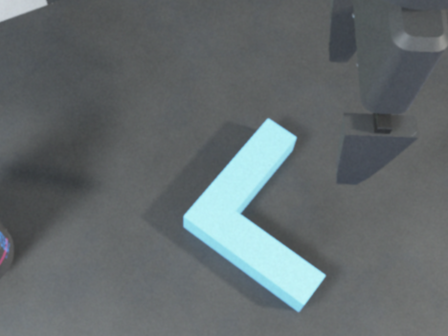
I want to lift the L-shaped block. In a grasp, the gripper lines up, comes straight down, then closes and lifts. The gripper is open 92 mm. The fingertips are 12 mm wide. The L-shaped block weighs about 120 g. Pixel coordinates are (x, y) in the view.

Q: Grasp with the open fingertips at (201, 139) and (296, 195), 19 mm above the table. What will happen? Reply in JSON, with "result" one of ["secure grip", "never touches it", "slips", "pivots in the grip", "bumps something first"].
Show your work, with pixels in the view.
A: Way in: clear.
The fingers overlap it by 3 mm from their tips.
Width at the pads: 29 mm
Once gripped, the pads press on it head-on.
Weight: about 120 g
Center of mass: (251, 214), 39 mm horizontally from the middle of where it's gripped
The pads can hold that.
Answer: {"result": "secure grip"}
